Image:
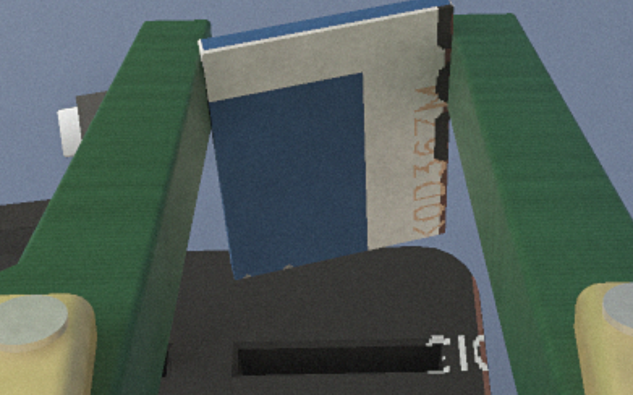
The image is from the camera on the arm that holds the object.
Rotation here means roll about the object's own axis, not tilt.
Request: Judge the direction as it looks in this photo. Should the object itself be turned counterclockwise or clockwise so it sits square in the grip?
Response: Clockwise

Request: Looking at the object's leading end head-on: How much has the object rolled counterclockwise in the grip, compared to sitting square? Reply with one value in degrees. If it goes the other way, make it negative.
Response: -14

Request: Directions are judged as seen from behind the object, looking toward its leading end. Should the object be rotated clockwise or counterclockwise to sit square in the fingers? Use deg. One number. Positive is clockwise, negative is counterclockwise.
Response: +14
